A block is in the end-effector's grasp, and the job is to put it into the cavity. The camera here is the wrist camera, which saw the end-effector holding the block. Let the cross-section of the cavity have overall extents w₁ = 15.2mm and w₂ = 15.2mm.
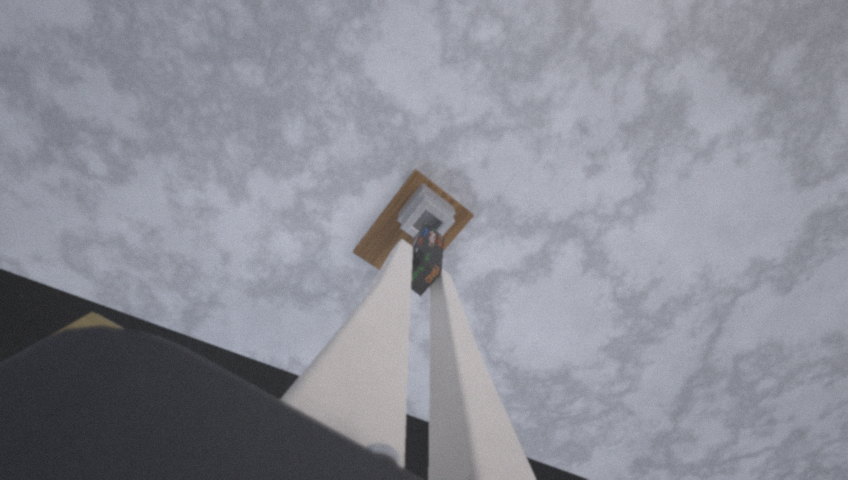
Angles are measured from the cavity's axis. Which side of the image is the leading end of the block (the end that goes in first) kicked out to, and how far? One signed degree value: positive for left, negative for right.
-5.6°
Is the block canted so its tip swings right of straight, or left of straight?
Right
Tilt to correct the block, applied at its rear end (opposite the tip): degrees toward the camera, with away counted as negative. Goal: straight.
-7.2°
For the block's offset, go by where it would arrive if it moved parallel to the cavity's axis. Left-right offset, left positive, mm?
1 mm
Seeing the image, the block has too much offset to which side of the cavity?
The left
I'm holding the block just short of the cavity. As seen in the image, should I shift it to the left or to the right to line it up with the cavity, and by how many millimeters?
To the right, 1 mm
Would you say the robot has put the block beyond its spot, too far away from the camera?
No
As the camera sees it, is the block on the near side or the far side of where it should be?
the near side
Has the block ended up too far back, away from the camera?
No
